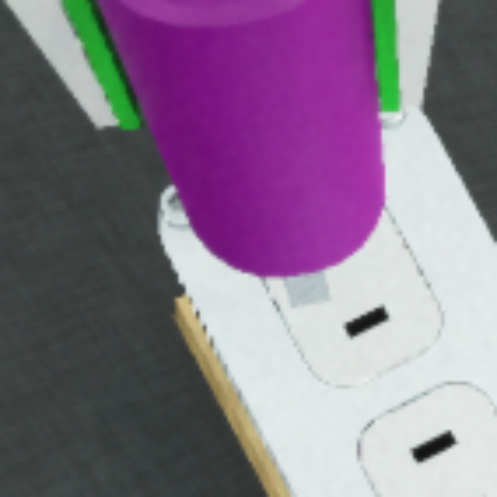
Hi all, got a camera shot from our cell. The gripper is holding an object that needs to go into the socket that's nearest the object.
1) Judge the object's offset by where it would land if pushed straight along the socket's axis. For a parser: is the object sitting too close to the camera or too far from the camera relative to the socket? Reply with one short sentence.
It is too close to the camera.

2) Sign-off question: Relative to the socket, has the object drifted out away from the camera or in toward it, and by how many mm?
In toward the camera, 2.0 mm

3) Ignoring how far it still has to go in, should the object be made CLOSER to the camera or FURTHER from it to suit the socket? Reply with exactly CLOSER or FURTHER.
FURTHER

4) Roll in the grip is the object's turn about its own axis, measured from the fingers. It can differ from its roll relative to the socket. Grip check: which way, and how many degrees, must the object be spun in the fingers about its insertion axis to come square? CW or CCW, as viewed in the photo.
CW 6°

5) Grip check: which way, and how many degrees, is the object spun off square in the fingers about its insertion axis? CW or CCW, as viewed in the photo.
CCW 6°

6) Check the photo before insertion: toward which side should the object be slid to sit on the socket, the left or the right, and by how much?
The right, 6.5 mm

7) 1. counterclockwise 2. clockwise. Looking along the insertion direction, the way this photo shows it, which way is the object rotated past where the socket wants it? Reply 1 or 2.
2

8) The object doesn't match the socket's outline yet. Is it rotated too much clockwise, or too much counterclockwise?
It's rotated too much clockwise.

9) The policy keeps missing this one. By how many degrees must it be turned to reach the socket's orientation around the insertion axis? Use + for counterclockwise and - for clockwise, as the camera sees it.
17°
